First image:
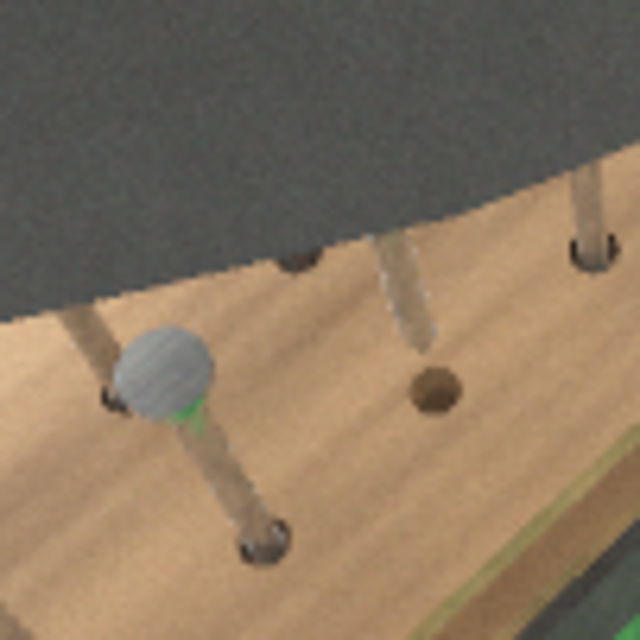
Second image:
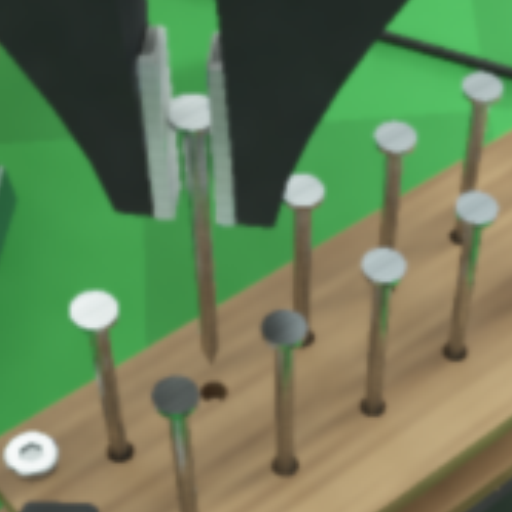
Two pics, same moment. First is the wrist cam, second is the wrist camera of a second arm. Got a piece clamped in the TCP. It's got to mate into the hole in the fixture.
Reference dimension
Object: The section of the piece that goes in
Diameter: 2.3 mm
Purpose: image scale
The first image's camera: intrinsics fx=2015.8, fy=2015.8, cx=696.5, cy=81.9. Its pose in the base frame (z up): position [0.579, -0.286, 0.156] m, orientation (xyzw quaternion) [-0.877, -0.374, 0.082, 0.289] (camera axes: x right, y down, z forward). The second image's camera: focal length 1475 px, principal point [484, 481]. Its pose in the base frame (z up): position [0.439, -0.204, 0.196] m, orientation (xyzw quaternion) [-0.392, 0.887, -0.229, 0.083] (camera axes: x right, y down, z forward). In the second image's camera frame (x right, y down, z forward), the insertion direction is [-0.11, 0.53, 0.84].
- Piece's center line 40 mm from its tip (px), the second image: [193, 129]
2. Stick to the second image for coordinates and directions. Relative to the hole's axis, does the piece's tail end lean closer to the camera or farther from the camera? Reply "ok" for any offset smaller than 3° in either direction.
ok
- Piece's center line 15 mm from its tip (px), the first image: [393, 249]
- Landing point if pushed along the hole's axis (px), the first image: [435, 390]
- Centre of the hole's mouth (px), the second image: [213, 392]
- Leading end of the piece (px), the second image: [211, 363]
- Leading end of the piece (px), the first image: [424, 353]
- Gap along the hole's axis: 6.3 mm
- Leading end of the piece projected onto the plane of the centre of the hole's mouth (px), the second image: [213, 392]
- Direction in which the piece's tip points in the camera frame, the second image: [-0.11, 0.53, 0.84]
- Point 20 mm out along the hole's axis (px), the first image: [396, 259]
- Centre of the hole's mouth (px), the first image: [435, 390]
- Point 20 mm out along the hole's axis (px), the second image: [205, 293]
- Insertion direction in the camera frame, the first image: [0.00, 0.51, 0.86]
